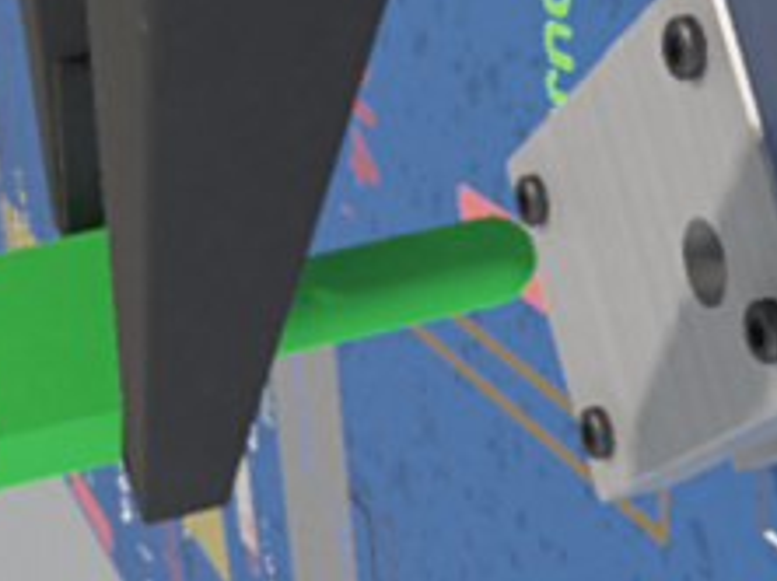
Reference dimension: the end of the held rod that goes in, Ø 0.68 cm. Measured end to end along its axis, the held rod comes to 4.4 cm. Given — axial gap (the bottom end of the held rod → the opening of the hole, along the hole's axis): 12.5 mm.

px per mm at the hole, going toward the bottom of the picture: 13.3
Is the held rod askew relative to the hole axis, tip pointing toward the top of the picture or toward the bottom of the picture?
up
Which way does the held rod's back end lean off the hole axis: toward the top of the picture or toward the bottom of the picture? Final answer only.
down
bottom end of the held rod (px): (533, 249)
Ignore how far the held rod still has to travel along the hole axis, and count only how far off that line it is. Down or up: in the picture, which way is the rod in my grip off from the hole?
up
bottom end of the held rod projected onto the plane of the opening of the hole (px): (686, 218)
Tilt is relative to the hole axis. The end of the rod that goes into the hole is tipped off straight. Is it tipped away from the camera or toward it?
toward
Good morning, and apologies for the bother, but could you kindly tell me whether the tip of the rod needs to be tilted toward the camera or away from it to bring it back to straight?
Away
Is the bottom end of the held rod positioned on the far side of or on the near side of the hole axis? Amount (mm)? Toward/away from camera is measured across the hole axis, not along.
far side, 1.5 mm
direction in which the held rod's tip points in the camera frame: [0.97, -0.23, 0.10]
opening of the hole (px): (704, 262)
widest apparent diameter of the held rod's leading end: 41 px
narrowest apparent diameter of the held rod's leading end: 13 px
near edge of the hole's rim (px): (725, 259)
